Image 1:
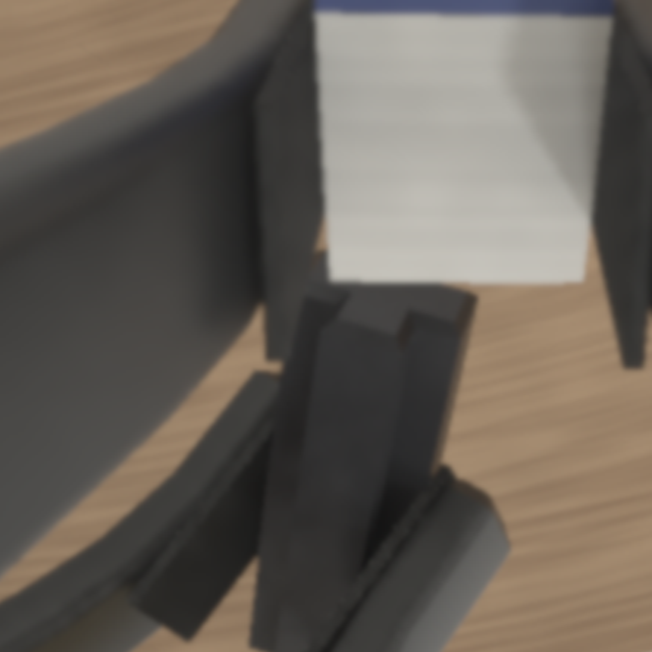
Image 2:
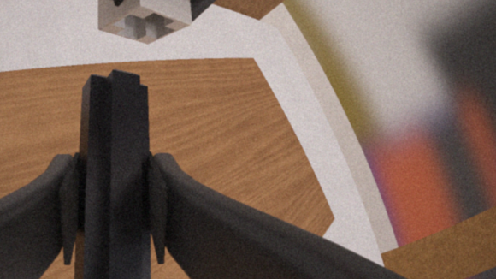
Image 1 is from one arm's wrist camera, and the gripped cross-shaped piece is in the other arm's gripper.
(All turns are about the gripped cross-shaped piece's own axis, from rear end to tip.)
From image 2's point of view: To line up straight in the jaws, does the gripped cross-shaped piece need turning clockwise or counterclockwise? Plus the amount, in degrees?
21° counterclockwise
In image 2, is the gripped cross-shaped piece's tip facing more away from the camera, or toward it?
away
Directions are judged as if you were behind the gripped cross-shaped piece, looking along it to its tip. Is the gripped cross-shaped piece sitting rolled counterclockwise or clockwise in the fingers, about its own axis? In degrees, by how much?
21° clockwise
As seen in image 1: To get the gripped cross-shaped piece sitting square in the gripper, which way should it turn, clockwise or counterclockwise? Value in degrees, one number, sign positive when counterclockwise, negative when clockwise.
-21
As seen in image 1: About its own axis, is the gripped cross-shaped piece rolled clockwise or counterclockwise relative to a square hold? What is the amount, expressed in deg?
21° counterclockwise
